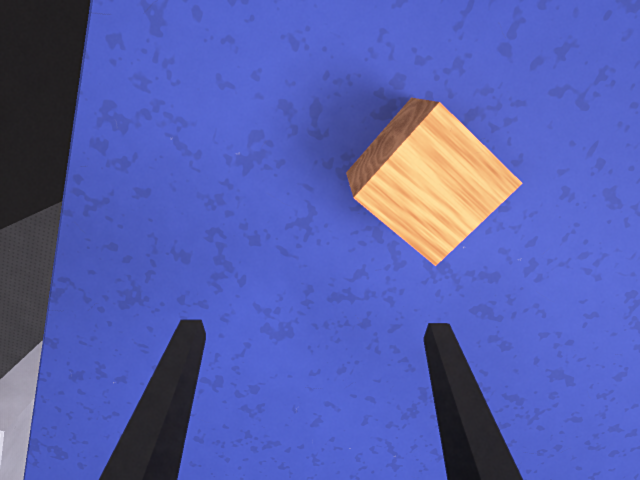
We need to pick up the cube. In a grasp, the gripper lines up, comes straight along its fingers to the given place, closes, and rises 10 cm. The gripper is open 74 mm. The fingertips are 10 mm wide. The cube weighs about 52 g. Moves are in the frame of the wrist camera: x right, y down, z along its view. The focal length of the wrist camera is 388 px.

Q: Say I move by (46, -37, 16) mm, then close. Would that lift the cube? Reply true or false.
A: false

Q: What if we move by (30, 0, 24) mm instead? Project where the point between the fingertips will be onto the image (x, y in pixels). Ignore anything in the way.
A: (391, 314)

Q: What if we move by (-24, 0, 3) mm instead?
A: (244, 325)

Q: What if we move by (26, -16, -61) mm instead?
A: (458, 315)

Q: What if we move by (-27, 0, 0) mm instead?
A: (234, 328)

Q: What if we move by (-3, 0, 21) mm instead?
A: (307, 316)

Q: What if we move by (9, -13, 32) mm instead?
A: (338, 278)

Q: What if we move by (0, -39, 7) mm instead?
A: (315, 213)

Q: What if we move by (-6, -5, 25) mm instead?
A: (300, 300)
